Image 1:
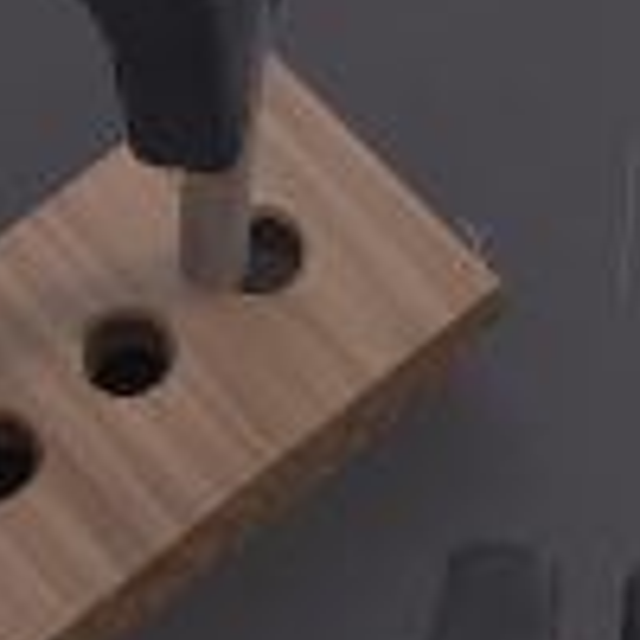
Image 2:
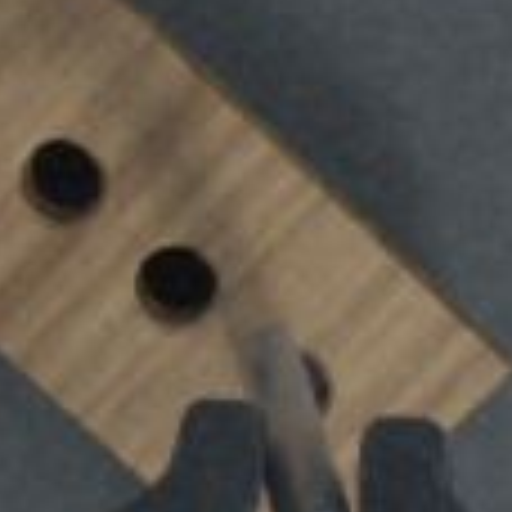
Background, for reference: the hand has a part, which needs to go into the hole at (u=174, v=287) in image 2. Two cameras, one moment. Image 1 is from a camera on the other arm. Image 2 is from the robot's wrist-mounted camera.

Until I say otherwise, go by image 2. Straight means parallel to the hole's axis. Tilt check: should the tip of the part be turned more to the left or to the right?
right
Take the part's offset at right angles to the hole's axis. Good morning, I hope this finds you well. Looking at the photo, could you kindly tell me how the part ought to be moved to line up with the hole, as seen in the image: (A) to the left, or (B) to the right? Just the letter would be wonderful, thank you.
A
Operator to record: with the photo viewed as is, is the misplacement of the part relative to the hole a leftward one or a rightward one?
Rightward
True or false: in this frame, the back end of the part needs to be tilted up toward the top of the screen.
True
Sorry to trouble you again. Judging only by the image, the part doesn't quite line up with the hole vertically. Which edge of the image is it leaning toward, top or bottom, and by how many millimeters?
Bottom, 6.6 mm
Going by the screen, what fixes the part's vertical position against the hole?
Bring it higher
